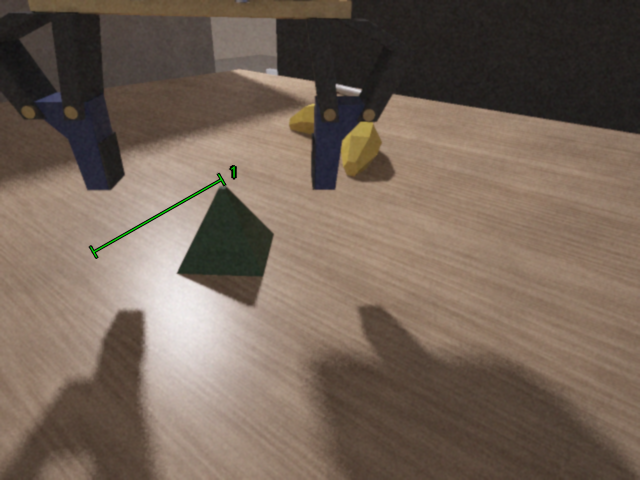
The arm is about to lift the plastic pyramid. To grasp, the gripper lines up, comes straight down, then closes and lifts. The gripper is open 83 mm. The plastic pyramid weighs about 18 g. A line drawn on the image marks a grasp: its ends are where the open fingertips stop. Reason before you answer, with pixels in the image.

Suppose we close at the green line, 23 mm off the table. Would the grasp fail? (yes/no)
Open fingertips: (93, 252) and (221, 179)
Way in: clear.
Between the pads: nothing. They close 5 mm to the side of it.
Answer: yes
